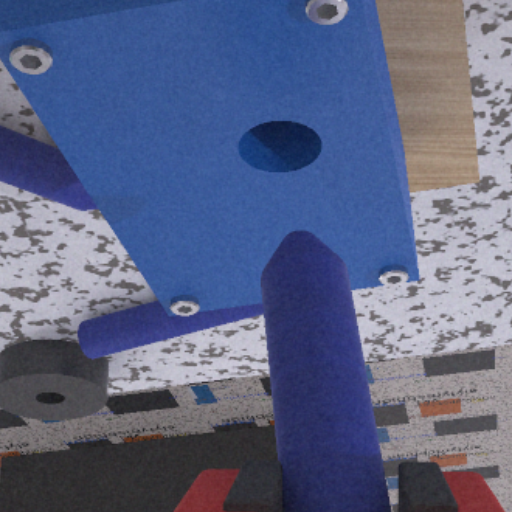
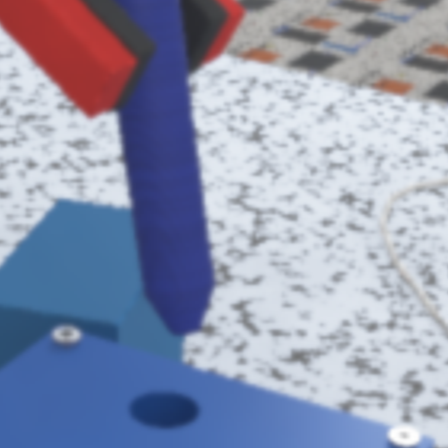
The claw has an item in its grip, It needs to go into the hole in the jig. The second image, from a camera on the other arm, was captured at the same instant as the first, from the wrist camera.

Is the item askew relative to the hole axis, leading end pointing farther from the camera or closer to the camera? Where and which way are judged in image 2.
closer

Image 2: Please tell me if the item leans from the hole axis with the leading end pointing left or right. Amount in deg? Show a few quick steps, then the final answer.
Leading end at (185, 331)
50 mm back along its center line: (151, 90)
If it were straight, that would be at (194, 101)
The difference has a component of 44.0 px left
At about 5.15 px/mm, that's 44.0 / 5.15 = 8.5 mm
Its rear end leans asin(8.5 / 50) = 10° that way, so its leading end points right
So: 10° right
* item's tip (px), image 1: (299, 243)
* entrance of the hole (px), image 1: (280, 147)
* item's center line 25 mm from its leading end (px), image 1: (314, 346)
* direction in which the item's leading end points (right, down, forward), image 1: [-0.13, -0.70, 0.70]
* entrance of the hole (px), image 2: (164, 409)
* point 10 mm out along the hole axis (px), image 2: (165, 370)
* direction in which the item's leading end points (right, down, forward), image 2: [0.10, 0.91, 0.39]
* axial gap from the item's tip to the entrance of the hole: 19.4 mm
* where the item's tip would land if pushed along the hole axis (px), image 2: (182, 409)
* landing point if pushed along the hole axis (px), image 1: (294, 156)

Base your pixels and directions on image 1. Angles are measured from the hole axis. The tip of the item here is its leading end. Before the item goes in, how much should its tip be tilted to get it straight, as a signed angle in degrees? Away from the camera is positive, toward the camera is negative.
-15°

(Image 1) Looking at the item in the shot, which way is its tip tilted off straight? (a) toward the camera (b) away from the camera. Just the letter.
b
